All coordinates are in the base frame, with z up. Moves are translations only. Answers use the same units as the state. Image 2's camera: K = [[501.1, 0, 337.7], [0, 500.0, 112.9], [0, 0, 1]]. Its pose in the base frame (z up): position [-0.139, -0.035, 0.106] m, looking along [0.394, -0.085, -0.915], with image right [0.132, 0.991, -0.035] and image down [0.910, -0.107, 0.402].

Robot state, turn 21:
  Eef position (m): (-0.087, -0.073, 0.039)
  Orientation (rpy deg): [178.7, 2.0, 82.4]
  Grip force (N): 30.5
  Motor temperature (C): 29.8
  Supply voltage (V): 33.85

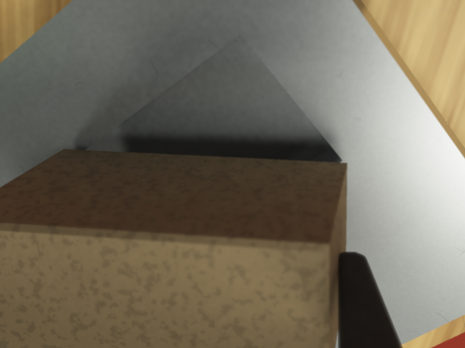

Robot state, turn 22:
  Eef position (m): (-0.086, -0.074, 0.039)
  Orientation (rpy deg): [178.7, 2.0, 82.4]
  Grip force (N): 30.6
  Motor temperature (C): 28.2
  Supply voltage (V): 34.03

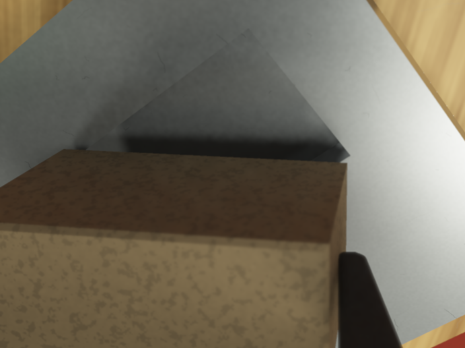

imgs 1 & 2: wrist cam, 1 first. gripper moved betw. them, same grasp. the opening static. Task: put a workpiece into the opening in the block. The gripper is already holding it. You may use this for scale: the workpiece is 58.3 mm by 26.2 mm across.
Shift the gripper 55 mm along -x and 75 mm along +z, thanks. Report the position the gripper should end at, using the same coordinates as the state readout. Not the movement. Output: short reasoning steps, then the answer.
Now at (-0.086, -0.074, 0.039)
Move by (-0.055, 0.000, 0.075)
x: -0.086 - 0.055 = -0.141
y: -0.074 + 0.000 = -0.074
z: 0.039 + 0.075 = 0.114
So: (-0.141, -0.074, 0.114)
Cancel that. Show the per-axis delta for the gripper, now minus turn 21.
(0.001, -0.001, 0.000)
